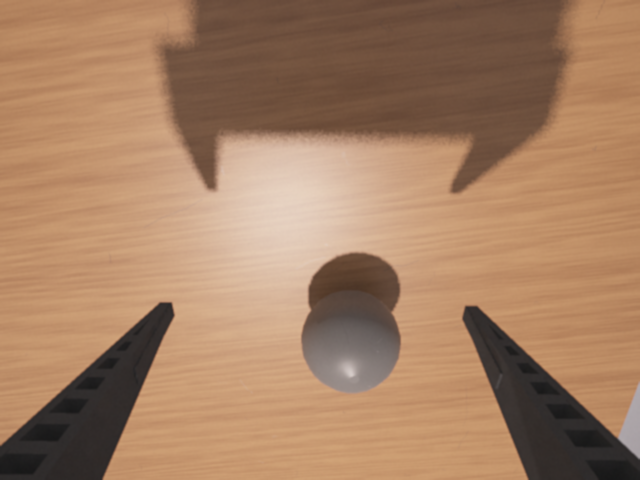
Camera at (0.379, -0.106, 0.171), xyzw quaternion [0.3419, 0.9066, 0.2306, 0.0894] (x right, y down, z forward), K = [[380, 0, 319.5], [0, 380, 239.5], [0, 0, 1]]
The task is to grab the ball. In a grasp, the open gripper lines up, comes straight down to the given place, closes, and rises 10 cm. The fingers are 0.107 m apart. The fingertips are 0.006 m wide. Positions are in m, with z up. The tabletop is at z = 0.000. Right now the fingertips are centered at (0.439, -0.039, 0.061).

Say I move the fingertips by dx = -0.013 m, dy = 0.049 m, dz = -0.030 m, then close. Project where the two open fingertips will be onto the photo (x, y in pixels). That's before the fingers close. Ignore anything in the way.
(294, 315) and (520, 318)

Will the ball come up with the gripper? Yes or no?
No

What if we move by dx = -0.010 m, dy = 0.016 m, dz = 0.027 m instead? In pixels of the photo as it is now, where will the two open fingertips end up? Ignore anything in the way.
(205, 377) and (544, 381)

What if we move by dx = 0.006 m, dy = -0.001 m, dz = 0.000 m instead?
(161, 314) and (448, 318)
